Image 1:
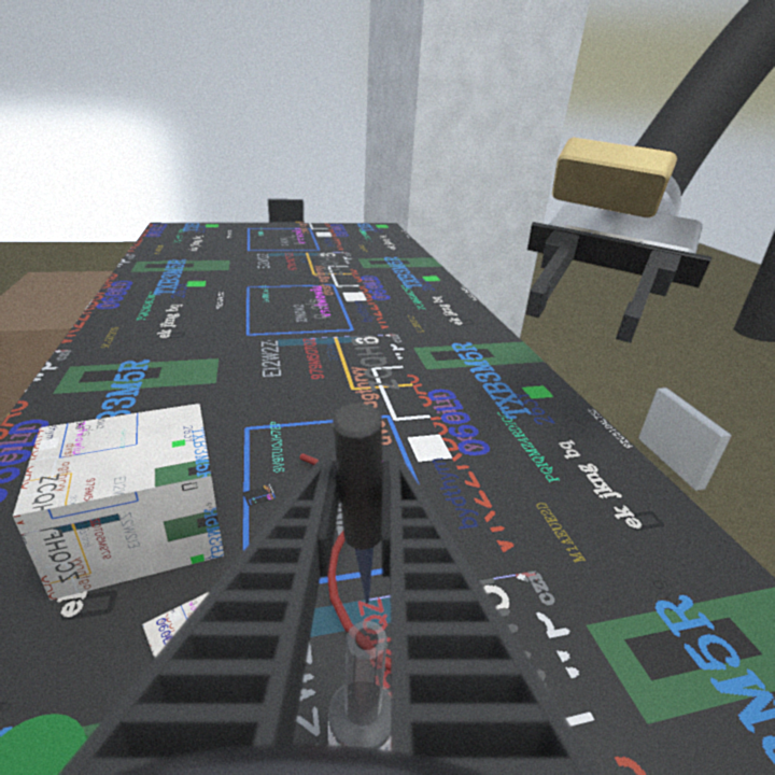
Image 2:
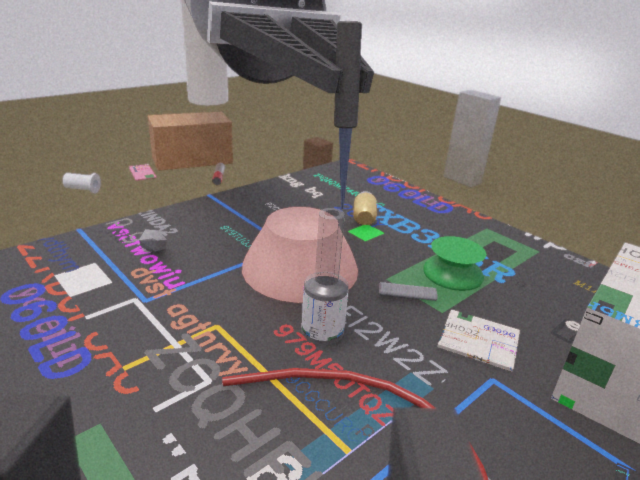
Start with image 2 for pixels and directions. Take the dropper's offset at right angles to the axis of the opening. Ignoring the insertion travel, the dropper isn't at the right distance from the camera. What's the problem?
It's too close to the camera.

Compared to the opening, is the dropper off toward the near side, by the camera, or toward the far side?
Toward the near side, 8.6 mm.

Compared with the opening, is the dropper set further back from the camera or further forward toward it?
Further forward

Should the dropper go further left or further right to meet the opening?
left

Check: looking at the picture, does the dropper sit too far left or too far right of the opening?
Too far right

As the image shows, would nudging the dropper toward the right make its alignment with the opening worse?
Yes

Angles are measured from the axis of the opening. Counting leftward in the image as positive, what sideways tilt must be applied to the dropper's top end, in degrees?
-3°

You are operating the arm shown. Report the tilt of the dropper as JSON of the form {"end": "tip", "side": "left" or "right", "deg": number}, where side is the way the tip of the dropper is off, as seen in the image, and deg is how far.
{"end": "tip", "side": "right", "deg": 3}

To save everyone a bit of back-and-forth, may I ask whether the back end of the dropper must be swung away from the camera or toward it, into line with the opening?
Toward

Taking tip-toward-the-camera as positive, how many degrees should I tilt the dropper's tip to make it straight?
-10 degrees

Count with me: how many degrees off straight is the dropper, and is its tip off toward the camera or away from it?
10 degrees, toward the camera.
